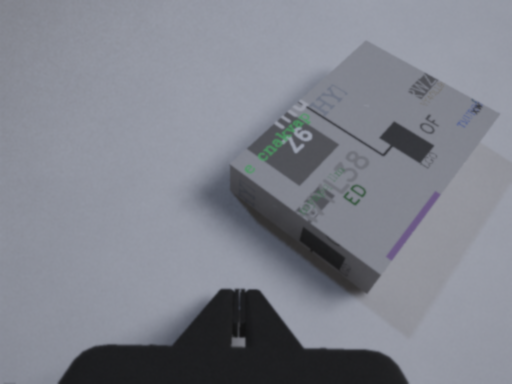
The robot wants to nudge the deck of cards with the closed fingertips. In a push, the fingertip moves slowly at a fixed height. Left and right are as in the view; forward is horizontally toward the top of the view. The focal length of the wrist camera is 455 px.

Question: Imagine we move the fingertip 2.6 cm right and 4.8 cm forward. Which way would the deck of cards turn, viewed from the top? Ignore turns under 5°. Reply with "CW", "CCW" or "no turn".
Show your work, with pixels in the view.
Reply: The push goes from (239, 295) to (305, 184).
In the view, it goes mostly up.
The center of mass is at (366, 151). Projected to the push's height, it's at (363, 158).
The push's line passes left of the center of mass.
Pushing up, left of the center of mass, turns it clockwise.
Answer: CW

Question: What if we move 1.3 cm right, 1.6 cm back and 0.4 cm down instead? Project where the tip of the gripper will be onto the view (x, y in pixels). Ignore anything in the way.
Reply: (275, 344)
